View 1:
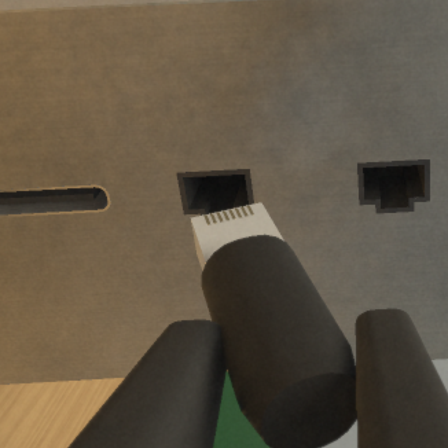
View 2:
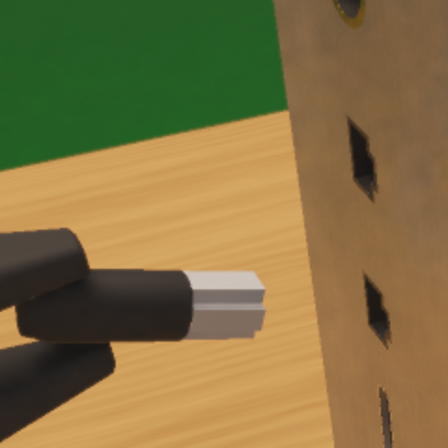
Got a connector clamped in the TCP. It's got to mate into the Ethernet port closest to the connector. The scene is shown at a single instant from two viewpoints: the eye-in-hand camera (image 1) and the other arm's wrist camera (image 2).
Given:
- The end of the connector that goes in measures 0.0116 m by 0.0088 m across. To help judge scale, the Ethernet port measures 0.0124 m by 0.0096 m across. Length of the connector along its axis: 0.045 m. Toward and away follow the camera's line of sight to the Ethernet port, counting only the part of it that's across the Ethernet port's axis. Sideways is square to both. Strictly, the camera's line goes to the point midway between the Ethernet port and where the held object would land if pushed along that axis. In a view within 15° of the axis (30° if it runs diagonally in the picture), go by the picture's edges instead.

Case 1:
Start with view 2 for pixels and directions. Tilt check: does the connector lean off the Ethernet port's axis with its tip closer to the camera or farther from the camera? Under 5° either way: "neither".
farther
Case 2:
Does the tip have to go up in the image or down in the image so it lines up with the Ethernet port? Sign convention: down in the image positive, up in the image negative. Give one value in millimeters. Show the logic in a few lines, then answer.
Tip at (254, 305), Ethernet port at (375, 310)
Gap along the axis ≈ 23.6 mm
Pushed straight in, it lands at (361, 269)
Its miss has a component of 43.0 px up in the image
Scale that way ≈ 4.85 px/mm
Offset = 43.0 / 4.85 = 8.9 mm
Final answer: +8.9
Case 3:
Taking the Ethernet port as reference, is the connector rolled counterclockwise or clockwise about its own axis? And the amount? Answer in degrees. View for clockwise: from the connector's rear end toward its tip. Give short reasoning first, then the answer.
Across its tip, its midline runs from (248, 329) to (260, 280)
Matched to the Ethernet port, that would run from (248, 329) to (260, 280)
So it's rolled about 0°
Final answer: 0°
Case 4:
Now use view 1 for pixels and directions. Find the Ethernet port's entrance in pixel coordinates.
(216, 192)
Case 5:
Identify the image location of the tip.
(229, 227)
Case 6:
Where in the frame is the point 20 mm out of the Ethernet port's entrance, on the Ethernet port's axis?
(195, 245)
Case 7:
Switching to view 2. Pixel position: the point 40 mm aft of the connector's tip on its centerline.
(49, 306)
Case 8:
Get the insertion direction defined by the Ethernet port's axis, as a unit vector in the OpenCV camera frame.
[0.88, -0.33, 0.35]
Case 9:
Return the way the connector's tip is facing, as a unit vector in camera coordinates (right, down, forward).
[0.84, -0.02, 0.54]
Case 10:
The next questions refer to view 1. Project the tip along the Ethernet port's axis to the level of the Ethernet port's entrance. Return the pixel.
(248, 166)
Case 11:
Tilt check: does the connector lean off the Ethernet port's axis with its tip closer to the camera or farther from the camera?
farther
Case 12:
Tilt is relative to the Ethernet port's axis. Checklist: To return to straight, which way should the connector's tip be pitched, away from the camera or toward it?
The tip should be pitched 10° toward the camera.
